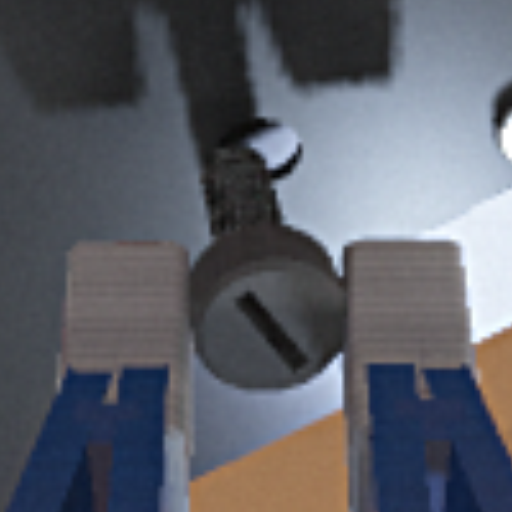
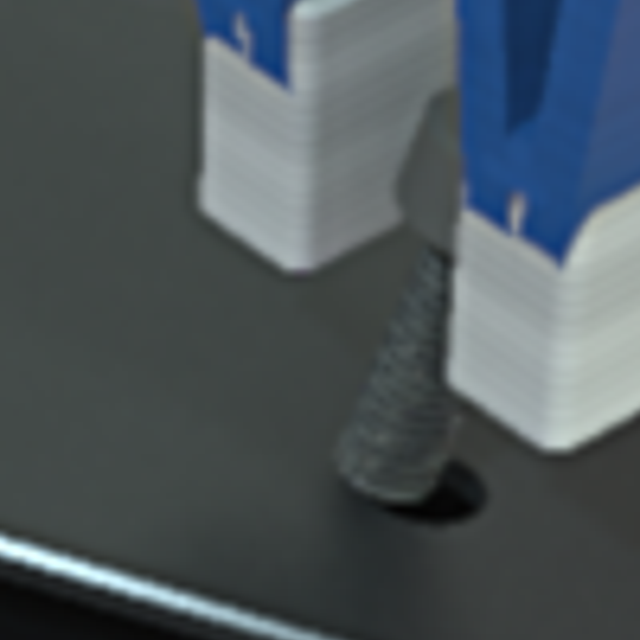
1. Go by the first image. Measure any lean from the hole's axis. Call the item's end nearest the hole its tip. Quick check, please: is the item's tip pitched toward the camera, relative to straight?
No
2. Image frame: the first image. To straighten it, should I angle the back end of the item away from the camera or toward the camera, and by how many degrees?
Away from the camera, 9 degrees
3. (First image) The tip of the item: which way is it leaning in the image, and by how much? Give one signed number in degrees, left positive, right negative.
4°
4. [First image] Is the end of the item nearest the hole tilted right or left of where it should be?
left
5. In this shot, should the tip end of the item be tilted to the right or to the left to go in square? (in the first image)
It should be tilted to the right.
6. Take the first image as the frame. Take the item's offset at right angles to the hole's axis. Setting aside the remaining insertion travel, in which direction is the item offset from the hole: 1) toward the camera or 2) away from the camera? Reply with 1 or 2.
2
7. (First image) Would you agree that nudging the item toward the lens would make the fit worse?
No
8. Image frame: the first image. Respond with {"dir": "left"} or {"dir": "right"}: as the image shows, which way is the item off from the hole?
{"dir": "left"}
